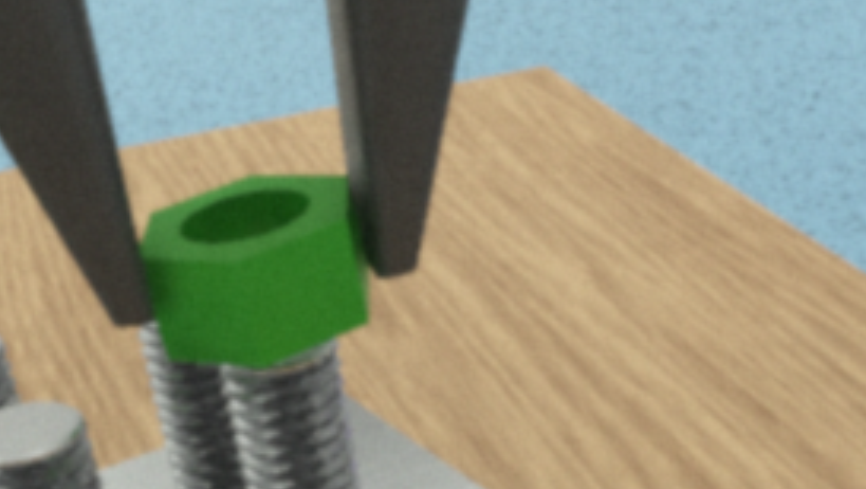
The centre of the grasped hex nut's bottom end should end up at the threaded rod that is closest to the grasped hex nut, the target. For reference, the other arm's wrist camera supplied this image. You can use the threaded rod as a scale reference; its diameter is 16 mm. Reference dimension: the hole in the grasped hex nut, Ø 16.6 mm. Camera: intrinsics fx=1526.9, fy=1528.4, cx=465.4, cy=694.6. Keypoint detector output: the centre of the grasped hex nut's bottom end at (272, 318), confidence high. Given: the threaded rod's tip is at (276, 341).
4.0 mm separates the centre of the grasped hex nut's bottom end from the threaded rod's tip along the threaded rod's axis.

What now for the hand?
Tilt the grasped hex nut's top 4° right, pivoting on its lower end. Shift the grasped hex nut 0.18 cm away from the camera. Then slide it straight on.

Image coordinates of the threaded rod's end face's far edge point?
(273, 320)

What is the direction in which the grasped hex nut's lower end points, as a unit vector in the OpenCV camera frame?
[0.17, 0.77, 0.61]

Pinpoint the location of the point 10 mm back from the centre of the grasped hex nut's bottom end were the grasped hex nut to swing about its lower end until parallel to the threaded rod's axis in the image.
(258, 242)

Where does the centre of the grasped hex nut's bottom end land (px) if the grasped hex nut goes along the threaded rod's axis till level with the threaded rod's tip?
(277, 347)
